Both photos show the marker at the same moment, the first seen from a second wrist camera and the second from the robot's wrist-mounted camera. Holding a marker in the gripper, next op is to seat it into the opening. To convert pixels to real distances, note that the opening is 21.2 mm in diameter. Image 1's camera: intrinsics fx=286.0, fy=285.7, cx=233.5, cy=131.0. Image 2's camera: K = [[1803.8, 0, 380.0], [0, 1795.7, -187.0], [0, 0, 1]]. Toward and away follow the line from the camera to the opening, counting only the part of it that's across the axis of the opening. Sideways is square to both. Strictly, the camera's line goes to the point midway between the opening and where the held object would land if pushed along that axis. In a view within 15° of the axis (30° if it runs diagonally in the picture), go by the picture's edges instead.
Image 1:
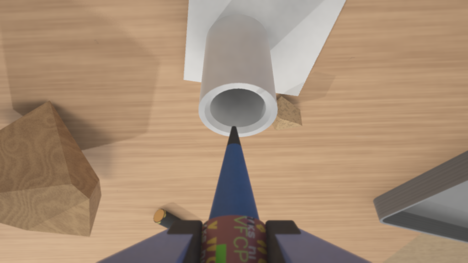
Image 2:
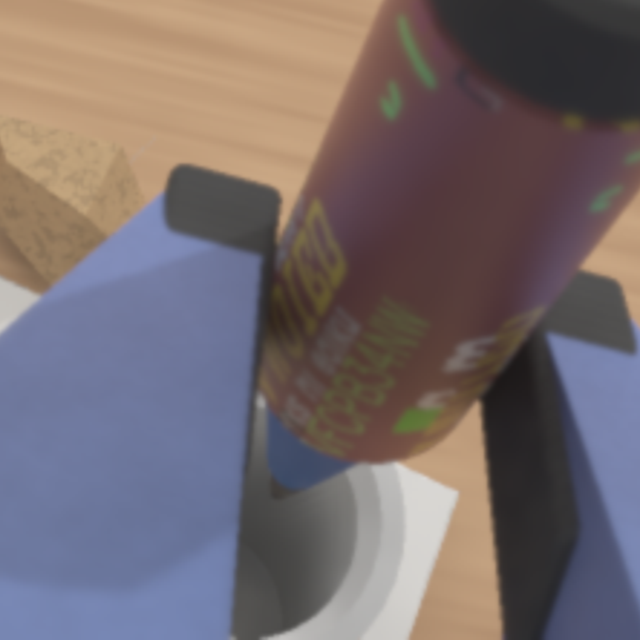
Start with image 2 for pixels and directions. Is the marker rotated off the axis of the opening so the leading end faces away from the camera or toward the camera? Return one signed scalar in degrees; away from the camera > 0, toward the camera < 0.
0

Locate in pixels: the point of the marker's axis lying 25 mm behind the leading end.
(334, 396)

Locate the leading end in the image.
(279, 490)

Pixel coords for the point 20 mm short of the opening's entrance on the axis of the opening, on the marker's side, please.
(289, 443)

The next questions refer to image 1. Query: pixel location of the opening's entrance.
(237, 112)

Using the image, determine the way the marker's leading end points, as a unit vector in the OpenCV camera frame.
[0.00, -0.78, 0.63]

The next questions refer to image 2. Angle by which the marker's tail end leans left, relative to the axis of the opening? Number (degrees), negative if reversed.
0

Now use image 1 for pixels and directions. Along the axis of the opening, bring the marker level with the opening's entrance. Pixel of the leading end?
(234, 113)

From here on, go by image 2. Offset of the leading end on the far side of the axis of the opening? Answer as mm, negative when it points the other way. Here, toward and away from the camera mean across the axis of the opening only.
0.8

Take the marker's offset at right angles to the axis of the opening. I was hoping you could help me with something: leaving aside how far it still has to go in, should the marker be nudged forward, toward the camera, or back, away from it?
forward

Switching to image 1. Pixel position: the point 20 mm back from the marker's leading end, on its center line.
(234, 175)

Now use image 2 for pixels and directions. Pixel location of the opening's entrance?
(250, 512)

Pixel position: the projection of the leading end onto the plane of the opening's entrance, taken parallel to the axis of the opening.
(266, 511)

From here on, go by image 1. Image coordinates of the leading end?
(234, 127)

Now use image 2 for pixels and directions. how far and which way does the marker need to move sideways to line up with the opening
1.3 mm left

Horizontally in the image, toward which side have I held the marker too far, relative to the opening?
The right.

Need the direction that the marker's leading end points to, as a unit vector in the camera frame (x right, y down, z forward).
[-0.22, 0.59, 0.78]

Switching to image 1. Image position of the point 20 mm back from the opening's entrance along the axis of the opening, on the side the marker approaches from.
(238, 157)
